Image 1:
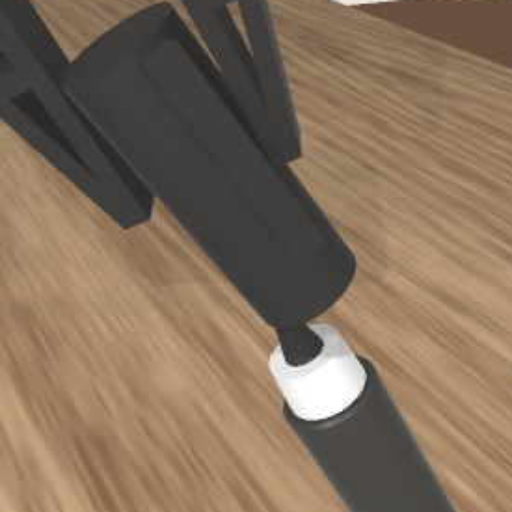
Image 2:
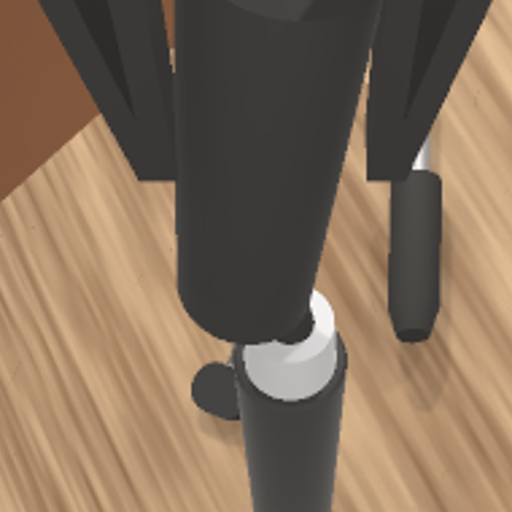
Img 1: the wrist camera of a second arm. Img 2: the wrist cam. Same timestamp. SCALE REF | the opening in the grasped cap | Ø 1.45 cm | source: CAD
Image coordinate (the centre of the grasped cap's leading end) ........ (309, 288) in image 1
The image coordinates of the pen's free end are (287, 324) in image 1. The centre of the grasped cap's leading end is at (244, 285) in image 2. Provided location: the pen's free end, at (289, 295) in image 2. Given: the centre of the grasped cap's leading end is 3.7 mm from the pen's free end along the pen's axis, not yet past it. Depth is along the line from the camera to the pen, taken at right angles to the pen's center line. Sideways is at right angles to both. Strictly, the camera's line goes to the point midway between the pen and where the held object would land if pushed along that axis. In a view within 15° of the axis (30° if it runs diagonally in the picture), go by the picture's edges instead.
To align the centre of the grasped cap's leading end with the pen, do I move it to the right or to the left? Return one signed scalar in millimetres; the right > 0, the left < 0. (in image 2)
5.5
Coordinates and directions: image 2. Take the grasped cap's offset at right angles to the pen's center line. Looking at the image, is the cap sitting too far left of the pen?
Yes
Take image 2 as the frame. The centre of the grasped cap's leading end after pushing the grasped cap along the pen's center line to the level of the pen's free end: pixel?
(246, 304)
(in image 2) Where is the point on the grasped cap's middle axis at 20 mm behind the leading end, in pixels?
(258, 158)
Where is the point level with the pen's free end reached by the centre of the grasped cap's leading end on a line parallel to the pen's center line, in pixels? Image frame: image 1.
(320, 306)
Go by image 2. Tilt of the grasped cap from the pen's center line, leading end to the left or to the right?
Left
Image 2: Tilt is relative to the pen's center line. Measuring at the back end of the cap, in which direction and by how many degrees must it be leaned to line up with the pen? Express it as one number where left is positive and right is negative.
+7°
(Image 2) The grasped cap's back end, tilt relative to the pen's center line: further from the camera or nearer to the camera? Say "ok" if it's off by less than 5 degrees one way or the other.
ok
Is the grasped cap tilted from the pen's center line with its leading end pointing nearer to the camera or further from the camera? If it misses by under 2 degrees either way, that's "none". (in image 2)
none
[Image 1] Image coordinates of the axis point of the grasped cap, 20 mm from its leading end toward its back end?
(227, 184)
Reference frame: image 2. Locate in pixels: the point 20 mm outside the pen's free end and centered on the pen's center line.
(288, 175)
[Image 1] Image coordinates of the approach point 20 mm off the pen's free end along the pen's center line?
(221, 218)
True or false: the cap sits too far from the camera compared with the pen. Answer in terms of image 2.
False
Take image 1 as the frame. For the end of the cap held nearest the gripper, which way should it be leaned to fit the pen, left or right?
right
